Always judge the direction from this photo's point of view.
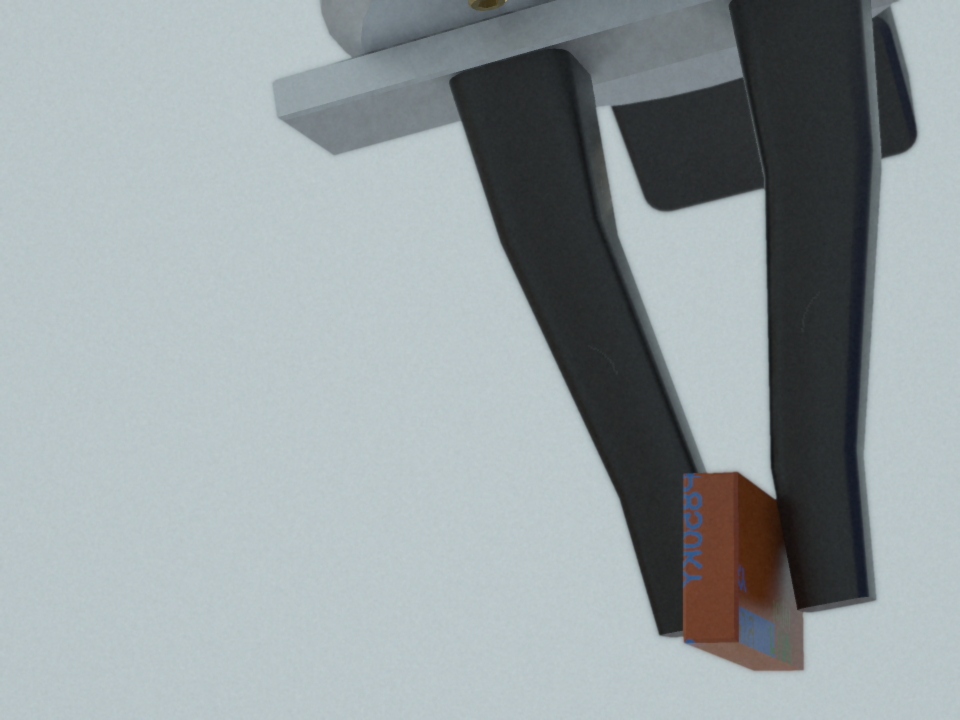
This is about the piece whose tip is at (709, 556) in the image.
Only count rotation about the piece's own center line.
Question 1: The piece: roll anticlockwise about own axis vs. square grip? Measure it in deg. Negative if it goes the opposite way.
-10
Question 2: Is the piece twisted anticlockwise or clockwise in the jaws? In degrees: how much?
clockwise, 10°
